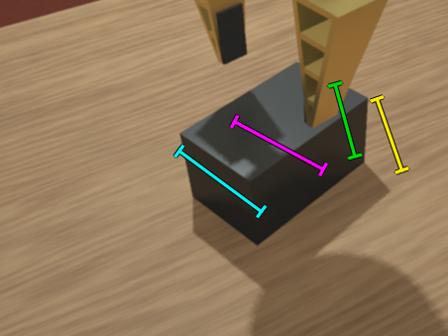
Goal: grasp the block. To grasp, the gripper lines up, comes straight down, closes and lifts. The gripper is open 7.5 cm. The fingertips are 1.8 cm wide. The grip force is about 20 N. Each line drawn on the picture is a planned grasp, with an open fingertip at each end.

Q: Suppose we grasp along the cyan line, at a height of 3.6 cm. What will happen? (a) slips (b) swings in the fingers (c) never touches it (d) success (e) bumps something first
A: d
